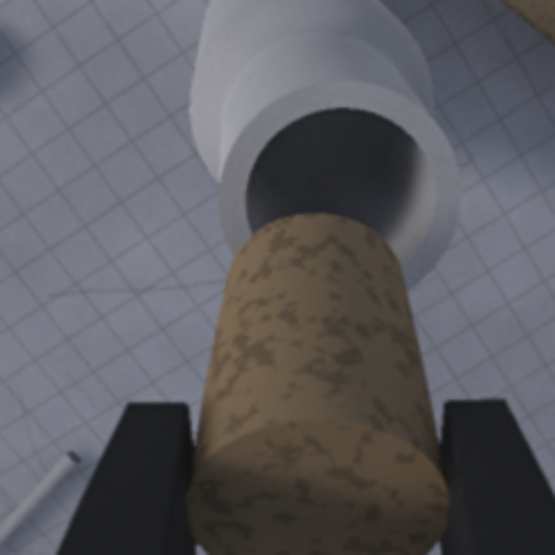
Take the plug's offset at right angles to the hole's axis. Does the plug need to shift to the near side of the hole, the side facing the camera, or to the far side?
near
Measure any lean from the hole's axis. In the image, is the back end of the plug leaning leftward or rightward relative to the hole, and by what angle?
Leftward, 7°
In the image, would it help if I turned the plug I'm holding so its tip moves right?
No
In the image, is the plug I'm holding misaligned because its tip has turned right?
Yes
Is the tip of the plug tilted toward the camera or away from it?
toward
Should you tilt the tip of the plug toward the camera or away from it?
away
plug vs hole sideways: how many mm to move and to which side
5.8 mm, right
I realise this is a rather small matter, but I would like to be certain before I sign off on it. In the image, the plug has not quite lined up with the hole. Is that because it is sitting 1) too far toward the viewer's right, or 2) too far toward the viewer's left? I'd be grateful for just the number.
2
